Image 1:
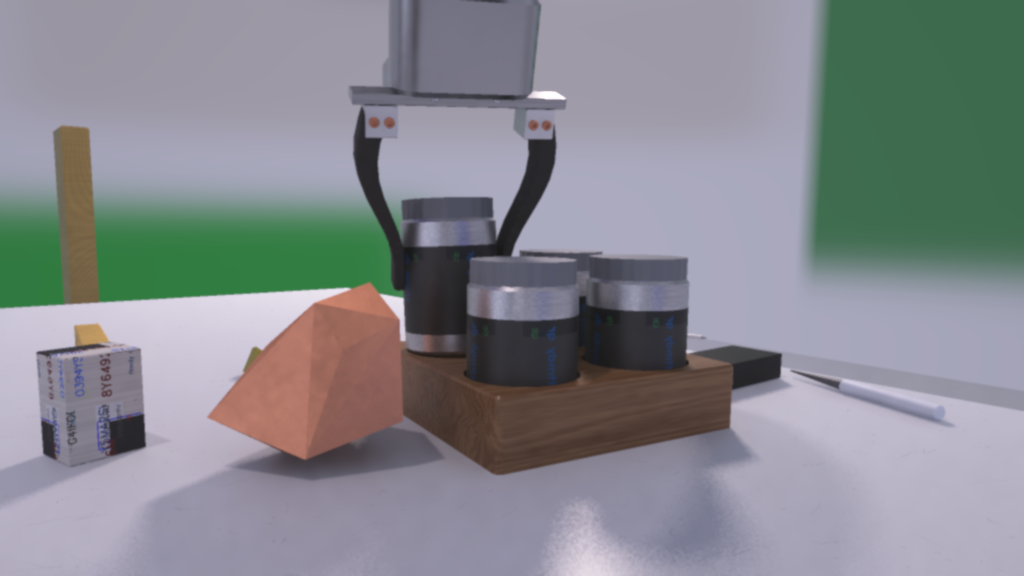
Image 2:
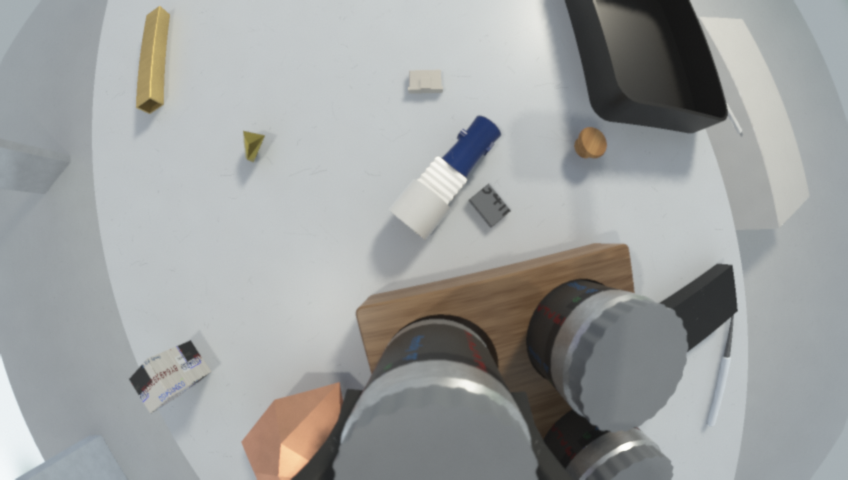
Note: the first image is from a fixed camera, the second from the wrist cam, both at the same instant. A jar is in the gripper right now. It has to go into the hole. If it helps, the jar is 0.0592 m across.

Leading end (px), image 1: (453, 346)
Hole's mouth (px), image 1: (456, 348)
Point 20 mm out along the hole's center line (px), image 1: (456, 317)
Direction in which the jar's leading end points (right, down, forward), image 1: [0.03, 0.99, 0.10]
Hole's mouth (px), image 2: (440, 370)
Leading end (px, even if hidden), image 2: (436, 372)
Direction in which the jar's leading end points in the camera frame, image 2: [0.04, 0.03, 1.00]
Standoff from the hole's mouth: 1.3 mm
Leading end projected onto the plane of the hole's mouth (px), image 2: (436, 371)
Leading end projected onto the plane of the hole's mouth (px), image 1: (453, 349)
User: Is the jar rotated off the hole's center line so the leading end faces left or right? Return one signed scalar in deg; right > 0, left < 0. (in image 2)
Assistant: +2
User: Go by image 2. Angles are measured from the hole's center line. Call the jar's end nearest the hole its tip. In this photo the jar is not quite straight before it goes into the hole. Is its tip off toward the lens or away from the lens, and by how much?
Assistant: Away from the lens, 2°
